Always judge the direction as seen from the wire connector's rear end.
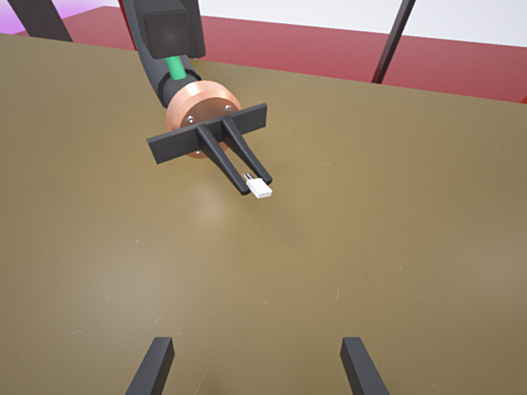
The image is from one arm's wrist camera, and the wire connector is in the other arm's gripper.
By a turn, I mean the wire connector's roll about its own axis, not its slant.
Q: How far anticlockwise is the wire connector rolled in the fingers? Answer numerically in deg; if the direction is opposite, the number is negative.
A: 19
